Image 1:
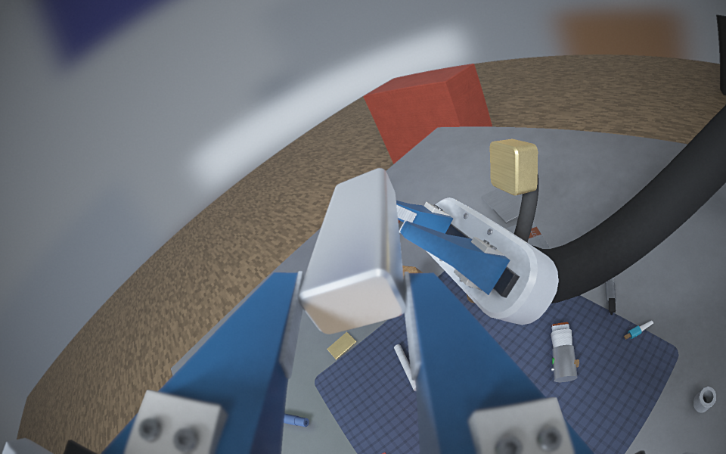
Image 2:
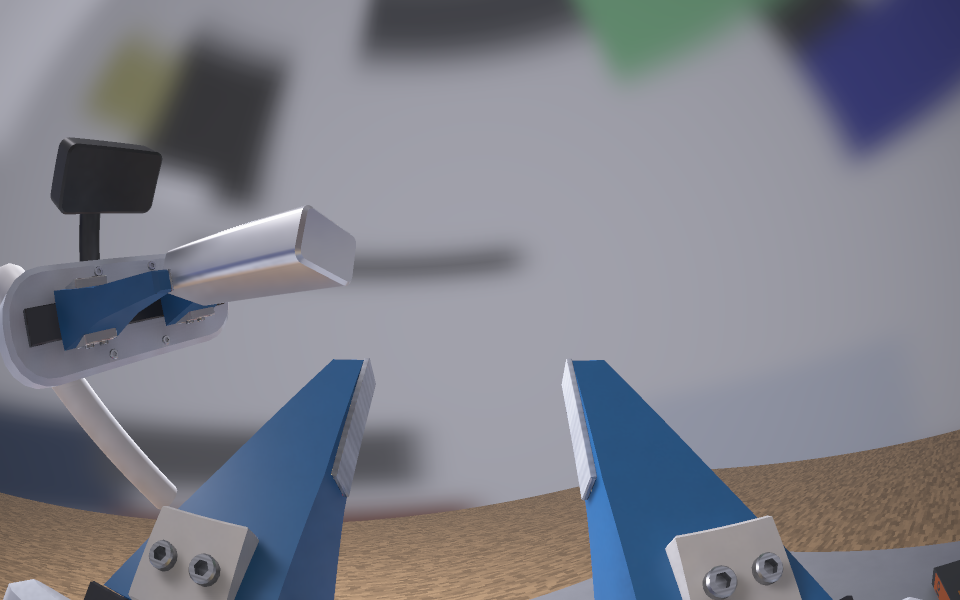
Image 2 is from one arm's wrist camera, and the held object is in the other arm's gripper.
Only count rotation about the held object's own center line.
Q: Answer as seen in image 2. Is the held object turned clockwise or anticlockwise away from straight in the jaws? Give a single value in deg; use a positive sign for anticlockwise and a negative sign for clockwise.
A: -24
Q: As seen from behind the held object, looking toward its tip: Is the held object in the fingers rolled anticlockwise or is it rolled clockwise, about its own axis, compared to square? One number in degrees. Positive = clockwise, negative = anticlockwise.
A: -24
